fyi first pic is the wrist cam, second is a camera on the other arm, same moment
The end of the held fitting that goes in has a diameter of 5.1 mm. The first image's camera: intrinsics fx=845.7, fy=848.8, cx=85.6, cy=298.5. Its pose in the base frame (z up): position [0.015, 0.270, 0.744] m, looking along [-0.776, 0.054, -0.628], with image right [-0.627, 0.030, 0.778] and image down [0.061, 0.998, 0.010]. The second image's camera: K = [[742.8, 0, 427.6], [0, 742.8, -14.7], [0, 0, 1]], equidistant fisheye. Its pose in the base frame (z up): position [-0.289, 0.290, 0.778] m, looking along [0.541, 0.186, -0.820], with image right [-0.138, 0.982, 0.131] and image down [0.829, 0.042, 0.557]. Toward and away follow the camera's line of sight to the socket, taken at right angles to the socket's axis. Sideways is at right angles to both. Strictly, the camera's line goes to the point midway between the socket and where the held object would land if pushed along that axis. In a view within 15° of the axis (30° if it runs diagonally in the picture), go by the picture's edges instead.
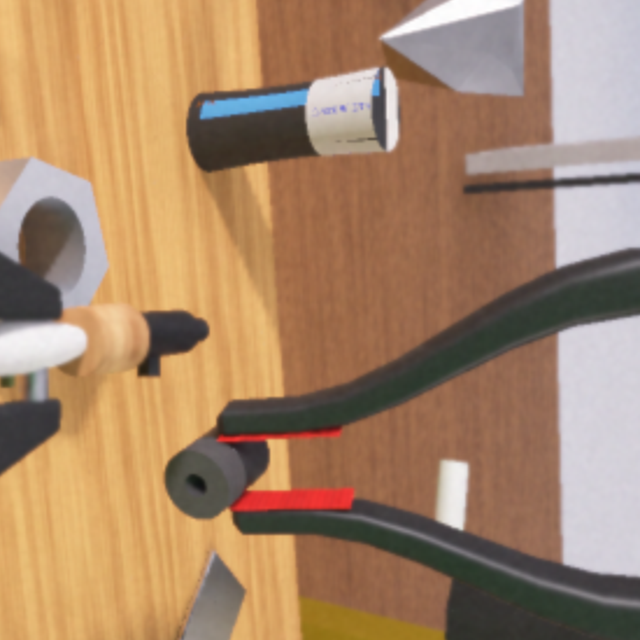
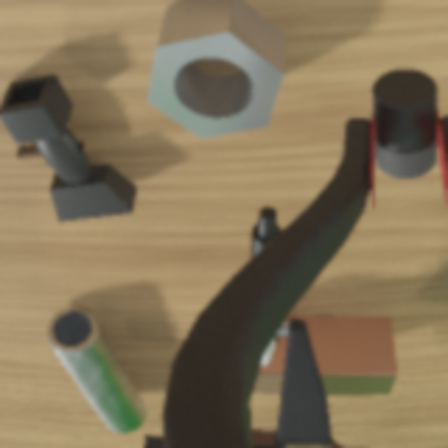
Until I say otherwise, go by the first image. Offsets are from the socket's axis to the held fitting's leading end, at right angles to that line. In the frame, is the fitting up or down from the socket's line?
It's up from the line in the frame.
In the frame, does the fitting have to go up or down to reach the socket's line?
It has to go down in the frame.
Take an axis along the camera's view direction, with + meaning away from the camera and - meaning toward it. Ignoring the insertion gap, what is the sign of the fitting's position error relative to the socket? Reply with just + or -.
-
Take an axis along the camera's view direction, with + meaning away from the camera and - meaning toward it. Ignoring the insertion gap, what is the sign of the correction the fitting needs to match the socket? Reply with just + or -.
+
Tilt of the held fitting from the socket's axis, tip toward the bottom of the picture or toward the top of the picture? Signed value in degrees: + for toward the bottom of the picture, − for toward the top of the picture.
9
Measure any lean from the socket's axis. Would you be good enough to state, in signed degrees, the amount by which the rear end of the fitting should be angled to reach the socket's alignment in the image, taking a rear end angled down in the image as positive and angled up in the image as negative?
+9°
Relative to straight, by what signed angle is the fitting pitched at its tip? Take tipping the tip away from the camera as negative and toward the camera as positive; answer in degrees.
-6°
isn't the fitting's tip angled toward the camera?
no
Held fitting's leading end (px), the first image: (199, 329)
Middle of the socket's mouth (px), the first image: (195, 485)
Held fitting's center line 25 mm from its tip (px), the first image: (135, 336)
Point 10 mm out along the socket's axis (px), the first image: (174, 502)
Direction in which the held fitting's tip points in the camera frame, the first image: [0.57, -0.01, 0.82]
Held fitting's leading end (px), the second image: (268, 212)
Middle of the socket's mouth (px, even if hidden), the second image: (406, 157)
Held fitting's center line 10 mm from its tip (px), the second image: (266, 237)
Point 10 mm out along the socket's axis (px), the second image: (407, 184)
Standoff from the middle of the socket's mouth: 8.1 mm
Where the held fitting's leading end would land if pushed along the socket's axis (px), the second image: (263, 191)
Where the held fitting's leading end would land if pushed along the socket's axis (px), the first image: (216, 321)
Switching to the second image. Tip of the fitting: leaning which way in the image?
Right
